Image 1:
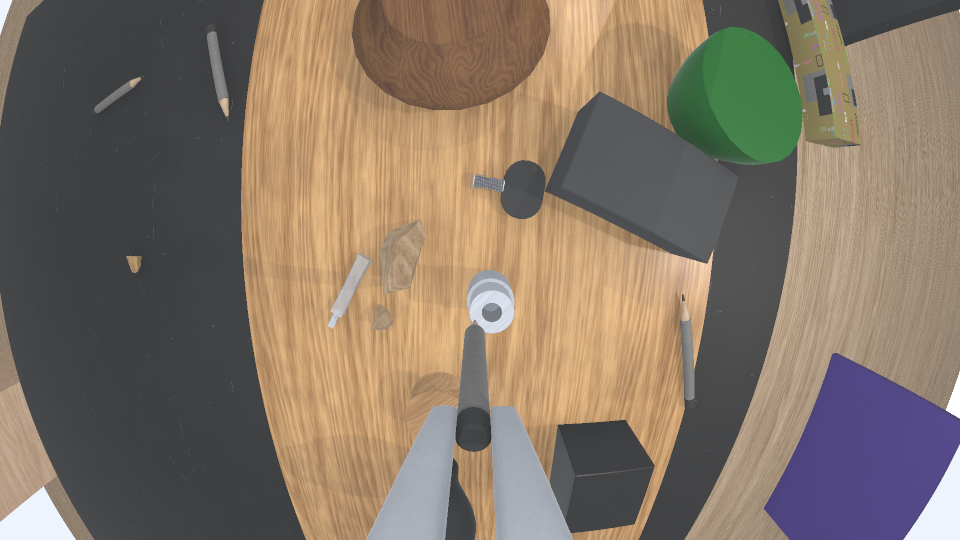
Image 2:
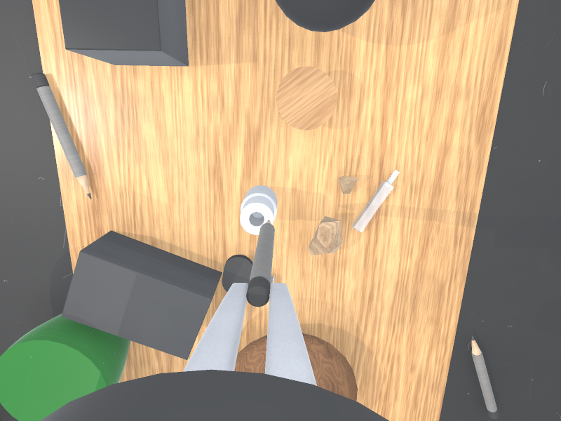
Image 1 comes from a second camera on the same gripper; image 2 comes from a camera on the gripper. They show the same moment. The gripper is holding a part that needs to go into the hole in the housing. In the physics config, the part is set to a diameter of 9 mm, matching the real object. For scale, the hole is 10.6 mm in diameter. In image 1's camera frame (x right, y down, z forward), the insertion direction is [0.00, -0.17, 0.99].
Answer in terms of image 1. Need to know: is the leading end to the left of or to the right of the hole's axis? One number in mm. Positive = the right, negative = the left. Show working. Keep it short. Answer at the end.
Leading end at (474, 320), hole at (491, 312)
Gap along the axis ≈ 8.7 mm
Pushed straight in, it lands at (475, 315)
Its miss has a component of 16.9 px to the left
Scale that way ≈ 1.92 px/mm
Offset = 16.9 / 1.92 = 8.8 mm
Answer: -8.8
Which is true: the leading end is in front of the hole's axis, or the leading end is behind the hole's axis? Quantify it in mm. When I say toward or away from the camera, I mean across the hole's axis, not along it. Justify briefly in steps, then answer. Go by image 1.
Image 1: leading end at (474, 320), hole at (491, 312)
Image 2: leading end at (268, 220), hole at (256, 219)
Let g be the gap along the axis, d the offset away from image 1's camera, and s the offset to the right in image 1
s ≈ -8.8 mm
In image 1 it looks 3.3 mm out along the axis: 0.28 g + 0.96 d + 0.08 s = 3.3
In image 2 it looks -1.1 mm out along the axis: 0.3 g - 0.92 d + 0.26 s = -1.1
Solving: g = 8.8 mm, d = 1.6 mm
Answer: Behind, 1.6 mm
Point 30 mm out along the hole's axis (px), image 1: (494, 331)
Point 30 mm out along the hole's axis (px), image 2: (253, 233)
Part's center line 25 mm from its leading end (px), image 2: (267, 232)
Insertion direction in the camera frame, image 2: [0.00, -0.27, 0.96]
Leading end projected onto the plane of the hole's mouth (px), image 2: (269, 216)
